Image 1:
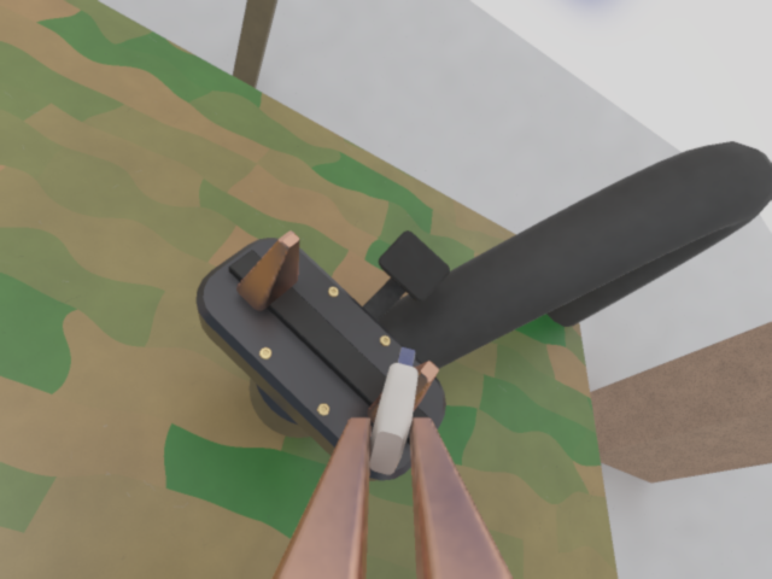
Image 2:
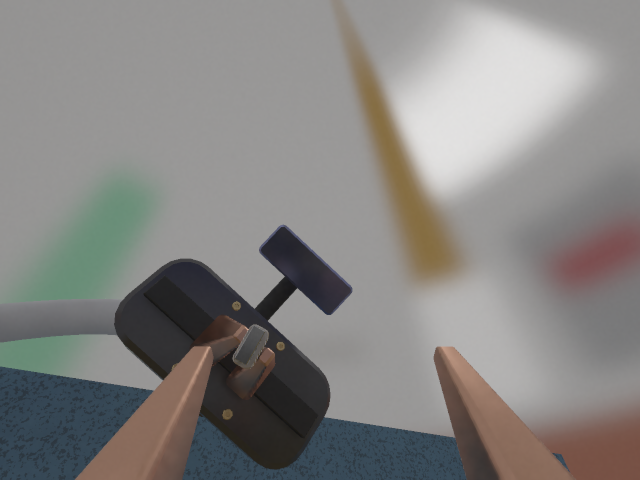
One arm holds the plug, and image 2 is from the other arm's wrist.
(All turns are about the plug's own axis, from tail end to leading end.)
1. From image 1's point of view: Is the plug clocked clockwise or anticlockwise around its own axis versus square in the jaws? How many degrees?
12° clockwise
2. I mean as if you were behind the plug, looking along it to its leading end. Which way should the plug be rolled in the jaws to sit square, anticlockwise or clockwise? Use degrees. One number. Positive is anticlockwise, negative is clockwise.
12
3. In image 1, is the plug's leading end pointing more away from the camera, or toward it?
Away
